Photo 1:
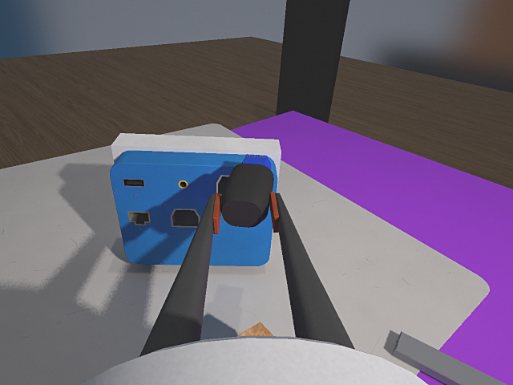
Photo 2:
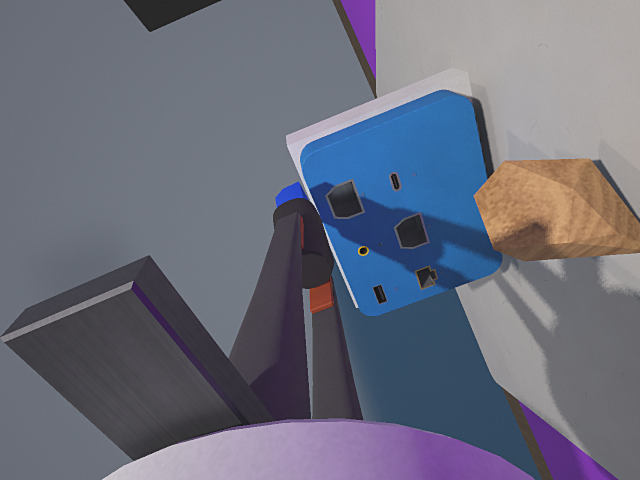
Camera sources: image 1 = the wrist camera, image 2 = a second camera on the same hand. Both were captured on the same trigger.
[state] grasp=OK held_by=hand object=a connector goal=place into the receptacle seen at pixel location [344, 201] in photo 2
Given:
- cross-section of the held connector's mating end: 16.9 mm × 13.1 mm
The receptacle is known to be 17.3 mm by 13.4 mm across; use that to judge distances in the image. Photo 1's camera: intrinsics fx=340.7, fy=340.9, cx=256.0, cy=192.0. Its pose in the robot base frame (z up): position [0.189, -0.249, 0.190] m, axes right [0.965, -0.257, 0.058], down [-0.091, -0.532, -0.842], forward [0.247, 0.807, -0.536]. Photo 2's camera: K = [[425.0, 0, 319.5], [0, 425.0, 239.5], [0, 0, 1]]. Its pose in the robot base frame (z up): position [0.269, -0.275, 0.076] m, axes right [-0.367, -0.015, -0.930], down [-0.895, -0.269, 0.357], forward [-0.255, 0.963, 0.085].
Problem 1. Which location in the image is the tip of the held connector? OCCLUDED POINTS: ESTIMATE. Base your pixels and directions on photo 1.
x=256, y=164
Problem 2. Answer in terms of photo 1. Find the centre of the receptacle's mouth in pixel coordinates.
x=231, y=185
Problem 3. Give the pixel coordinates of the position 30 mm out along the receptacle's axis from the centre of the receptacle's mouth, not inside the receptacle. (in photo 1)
x=230, y=213
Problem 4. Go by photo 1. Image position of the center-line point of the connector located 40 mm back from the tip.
x=244, y=203
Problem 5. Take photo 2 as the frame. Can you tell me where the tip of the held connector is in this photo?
x=293, y=201
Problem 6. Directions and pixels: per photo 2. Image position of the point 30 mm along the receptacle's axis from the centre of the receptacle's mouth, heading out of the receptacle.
x=354, y=228
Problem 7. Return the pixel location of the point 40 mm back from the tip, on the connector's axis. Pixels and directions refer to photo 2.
x=305, y=255
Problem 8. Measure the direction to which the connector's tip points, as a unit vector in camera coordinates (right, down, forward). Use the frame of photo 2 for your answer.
[-0.17, -0.60, 0.79]
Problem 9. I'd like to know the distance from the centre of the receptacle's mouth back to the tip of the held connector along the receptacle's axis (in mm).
11.2 mm
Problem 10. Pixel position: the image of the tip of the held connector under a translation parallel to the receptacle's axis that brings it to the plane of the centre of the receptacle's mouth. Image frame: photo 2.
x=292, y=192
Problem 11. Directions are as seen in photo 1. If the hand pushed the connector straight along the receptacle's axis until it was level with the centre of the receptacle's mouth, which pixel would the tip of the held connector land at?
x=256, y=156
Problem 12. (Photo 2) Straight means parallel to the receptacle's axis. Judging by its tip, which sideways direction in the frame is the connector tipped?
Left
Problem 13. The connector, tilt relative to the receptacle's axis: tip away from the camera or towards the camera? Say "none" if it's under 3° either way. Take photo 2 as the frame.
towards
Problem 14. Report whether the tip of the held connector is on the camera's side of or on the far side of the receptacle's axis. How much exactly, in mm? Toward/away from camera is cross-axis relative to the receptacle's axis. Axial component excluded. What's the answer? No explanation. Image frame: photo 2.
camera's side, 11.4 mm
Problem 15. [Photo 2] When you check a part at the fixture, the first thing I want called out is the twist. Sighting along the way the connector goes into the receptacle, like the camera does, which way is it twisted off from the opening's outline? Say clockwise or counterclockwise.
counterclockwise
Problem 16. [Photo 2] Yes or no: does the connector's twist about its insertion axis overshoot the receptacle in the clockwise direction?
No
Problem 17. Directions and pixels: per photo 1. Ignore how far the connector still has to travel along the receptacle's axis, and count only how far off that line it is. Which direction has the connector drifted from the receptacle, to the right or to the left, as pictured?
It has drifted to the right.
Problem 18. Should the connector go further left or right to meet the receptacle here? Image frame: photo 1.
left
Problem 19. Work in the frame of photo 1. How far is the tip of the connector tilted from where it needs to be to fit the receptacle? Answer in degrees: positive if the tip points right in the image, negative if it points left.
+10°
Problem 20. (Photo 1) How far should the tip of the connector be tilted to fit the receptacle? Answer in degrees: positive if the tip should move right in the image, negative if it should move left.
-10°
